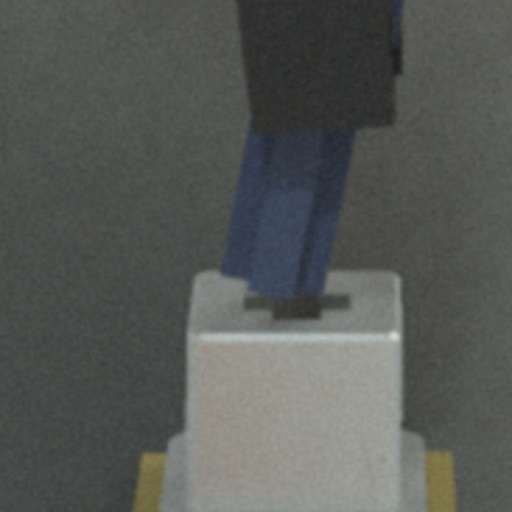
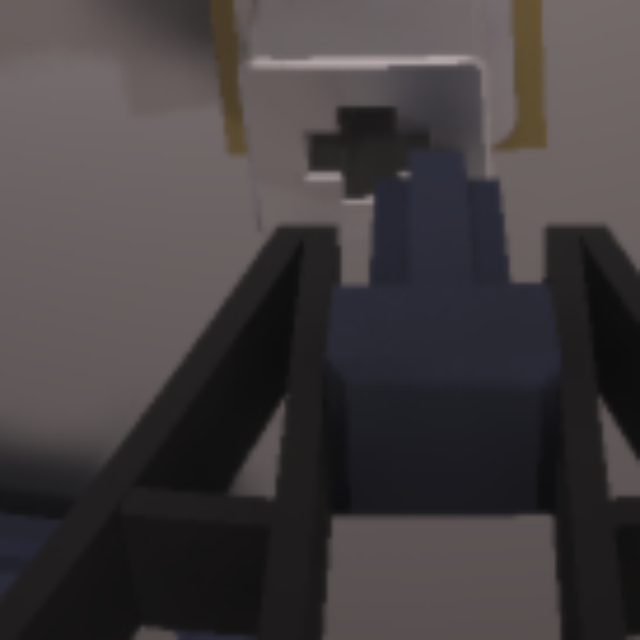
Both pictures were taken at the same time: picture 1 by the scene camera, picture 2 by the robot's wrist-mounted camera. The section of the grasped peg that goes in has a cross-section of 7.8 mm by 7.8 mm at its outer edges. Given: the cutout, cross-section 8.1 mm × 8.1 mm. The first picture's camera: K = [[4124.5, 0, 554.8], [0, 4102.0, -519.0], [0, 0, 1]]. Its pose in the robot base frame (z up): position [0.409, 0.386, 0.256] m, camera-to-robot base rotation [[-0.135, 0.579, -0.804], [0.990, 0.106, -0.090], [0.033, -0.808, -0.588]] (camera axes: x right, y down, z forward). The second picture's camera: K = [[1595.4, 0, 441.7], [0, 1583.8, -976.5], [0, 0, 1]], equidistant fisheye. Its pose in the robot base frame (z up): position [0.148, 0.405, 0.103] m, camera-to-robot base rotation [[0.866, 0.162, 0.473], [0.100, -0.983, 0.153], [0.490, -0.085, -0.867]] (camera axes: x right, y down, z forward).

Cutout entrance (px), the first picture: (295, 301)
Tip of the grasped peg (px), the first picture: (273, 278)
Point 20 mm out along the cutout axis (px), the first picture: (297, 46)
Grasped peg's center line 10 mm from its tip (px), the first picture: (298, 151)
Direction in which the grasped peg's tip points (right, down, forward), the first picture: [-0.20, 0.97, 0.13]
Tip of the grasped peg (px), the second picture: (437, 200)
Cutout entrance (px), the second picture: (368, 155)
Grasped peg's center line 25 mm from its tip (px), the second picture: (442, 407)
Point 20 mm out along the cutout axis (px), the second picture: (355, 349)
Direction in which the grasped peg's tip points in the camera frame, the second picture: [-0.01, 0.25, 0.97]
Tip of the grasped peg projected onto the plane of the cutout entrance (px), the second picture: (437, 171)
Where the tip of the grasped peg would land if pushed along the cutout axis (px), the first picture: (272, 320)
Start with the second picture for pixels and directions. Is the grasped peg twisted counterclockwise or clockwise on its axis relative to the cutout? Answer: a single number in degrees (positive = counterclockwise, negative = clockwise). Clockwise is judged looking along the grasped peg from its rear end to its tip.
-3
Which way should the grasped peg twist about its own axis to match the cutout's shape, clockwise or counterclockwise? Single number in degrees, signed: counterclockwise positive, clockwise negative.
3
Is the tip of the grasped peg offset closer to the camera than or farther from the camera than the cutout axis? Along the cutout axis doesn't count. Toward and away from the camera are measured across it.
Farther
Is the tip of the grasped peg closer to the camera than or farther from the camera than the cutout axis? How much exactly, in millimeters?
Farther, 1.3 mm
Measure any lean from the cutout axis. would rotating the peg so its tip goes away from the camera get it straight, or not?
no
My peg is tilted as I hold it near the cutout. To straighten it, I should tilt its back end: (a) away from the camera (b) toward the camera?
a
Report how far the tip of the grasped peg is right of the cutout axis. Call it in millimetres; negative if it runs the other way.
4.5
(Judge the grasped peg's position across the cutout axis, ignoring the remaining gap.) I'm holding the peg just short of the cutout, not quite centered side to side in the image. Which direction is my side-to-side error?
Rightward.
